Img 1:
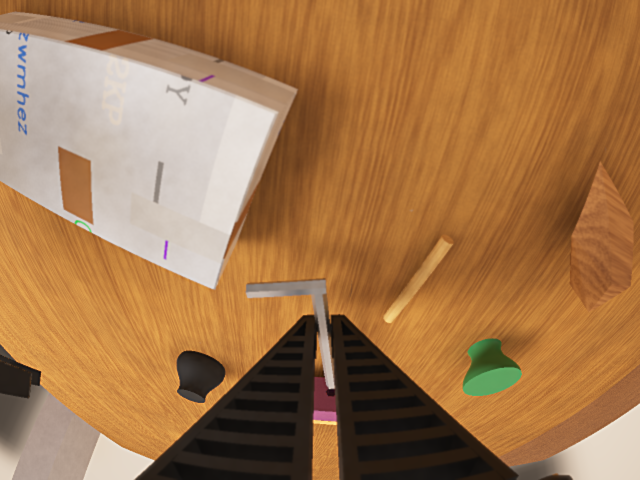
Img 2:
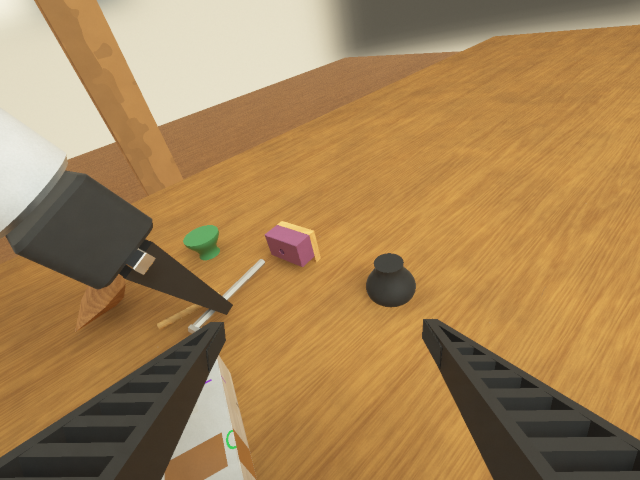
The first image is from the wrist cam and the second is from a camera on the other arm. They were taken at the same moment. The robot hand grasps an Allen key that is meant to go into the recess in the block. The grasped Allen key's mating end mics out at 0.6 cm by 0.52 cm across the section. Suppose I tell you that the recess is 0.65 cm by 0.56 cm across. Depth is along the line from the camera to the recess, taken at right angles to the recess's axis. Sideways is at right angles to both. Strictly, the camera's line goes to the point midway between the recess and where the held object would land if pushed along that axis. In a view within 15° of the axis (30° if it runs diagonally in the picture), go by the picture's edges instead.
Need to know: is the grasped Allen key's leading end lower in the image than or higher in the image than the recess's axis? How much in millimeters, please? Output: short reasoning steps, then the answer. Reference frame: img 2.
Leading end at (263, 261), recess at (281, 251)
Gap along the axis ≈ 20.8 mm
Pushed straight in, it lands at (279, 247)
Its miss has a component of 4.9 px up in the image
Scale that way ≈ 1.12 px/mm
Offset = 4.9 / 1.12 = 4.4 mm
Answer: Higher, 4.4 mm
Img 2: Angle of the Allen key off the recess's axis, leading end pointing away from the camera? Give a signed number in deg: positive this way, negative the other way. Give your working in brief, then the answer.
If it were straight, the Allen key would be seen about 66° from end-on
It's seen about 65° from end-on
Its tail end leans 66 - 65 = 1° toward the camera, so its leading end points away from the camera
Answer: 1
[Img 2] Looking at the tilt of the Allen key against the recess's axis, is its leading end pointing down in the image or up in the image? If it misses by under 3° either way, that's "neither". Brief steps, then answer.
Leading end at (263, 261)
50 mm back along its center line: (220, 302)
If it were straight, that would be at (217, 299)
The difference has a component of 4.5 px down in the image
At about 1.3 px/mm, that's 4.5 / 1.3 = 3.5 mm
Its tail end leans asin(3.5 / 50) = 4° that way, so its leading end points up in the image
Answer: Up
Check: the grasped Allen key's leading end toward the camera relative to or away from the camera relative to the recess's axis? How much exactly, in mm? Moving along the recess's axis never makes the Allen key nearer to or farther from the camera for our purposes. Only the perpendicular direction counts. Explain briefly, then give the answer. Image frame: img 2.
Img 2: leading end at (263, 261), recess at (281, 251)
Img 1: leading end at (331, 384), recess at (331, 391)
Let g be the gap along the axis, d the offset away from img 2's camera, and s the offset downward in img 2
s ≈ -4.4 mm
In img 2 it looks 17.2 mm out along the axis: 0.88 g + 0.47 d = 17.2
In img 1 it looks 0.4 mm across the axis (right is positive): 0.82 d - 0.57 s = 0.4
Solving: g = 20.9 mm, d = -2.6 mm
Answer: Toward, 2.6 mm
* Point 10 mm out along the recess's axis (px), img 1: (331, 385)
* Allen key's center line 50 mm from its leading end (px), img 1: (324, 330)
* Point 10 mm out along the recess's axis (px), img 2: (274, 258)
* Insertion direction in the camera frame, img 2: [0.61, -0.56, 0.56]
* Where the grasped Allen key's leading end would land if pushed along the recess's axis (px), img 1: (332, 399)
